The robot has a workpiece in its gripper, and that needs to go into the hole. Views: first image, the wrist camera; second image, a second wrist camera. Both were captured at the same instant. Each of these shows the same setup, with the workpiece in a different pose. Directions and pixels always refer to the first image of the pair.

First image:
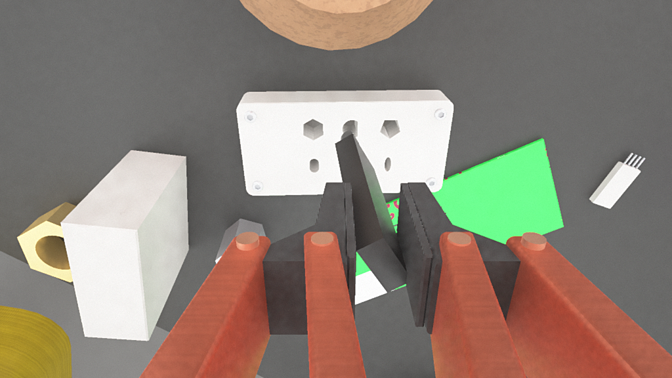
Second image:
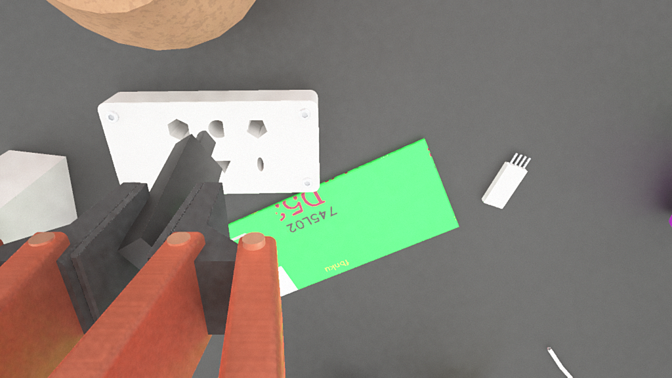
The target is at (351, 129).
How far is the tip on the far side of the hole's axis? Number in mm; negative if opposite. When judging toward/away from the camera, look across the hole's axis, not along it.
-1.1

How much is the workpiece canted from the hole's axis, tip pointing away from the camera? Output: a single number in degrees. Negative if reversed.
-3.7

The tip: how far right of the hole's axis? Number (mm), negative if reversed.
-1.5

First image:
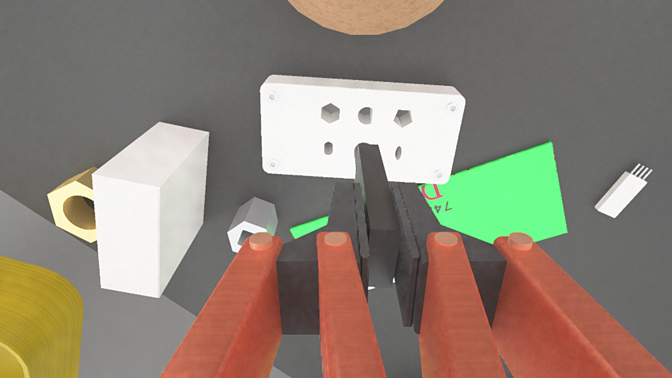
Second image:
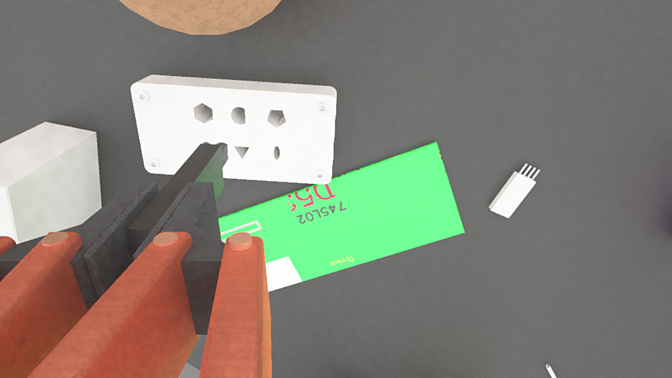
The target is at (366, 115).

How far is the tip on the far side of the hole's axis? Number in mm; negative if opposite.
+6.6

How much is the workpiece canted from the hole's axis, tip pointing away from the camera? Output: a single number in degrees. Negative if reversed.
+1.0

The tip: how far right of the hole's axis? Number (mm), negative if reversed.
-2.8
